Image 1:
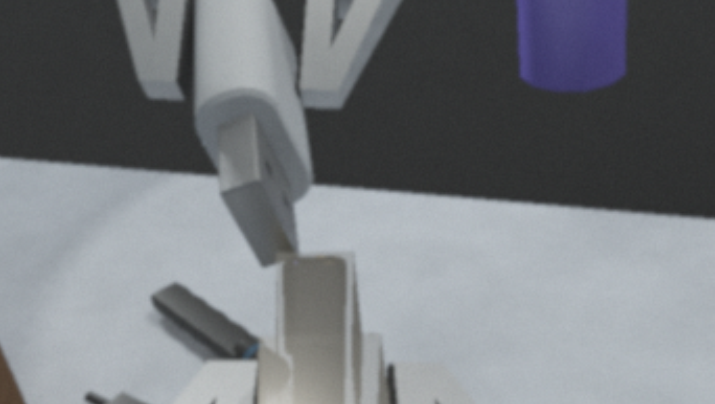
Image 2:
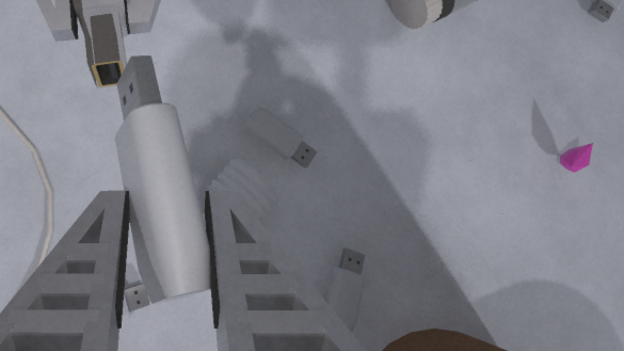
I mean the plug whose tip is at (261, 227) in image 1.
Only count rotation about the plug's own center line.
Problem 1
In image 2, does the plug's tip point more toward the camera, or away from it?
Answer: Away
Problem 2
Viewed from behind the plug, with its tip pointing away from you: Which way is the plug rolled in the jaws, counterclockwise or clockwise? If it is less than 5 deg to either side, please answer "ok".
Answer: Clockwise
